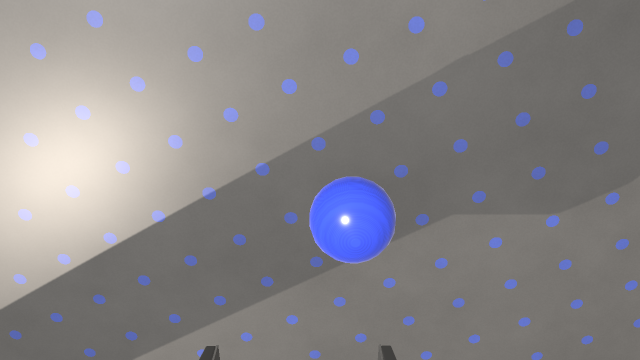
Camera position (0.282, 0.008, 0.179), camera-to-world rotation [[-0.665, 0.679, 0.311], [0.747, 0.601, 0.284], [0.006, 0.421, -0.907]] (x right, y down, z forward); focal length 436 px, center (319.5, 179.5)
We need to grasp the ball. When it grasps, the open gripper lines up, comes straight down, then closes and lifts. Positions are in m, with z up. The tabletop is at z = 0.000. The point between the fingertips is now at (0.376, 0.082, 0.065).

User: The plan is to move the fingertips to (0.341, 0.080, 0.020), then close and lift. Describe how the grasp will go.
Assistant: It's held firmly, and lifts cleanly.
